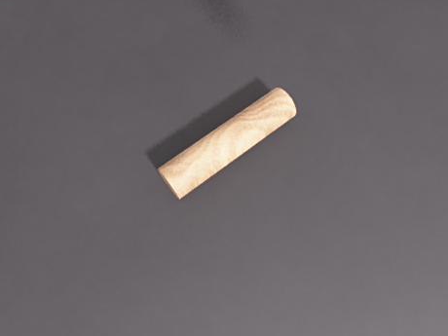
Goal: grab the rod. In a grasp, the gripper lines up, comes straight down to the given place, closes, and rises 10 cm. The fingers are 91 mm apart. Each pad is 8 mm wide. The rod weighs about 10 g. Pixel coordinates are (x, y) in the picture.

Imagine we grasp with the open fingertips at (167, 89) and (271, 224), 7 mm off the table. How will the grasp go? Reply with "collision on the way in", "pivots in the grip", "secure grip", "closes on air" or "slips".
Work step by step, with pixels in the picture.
Way in: clear.
The fingers overlap it by 10 mm from their tips.
Width at the pads: 17 mm
Once gripped, the pads press on it head-on.
Weight: about 10 g
Center of mass: (229, 141), 9 mm horizontally from the middle of where it's gripped
The pads can hold that.
Answer: secure grip
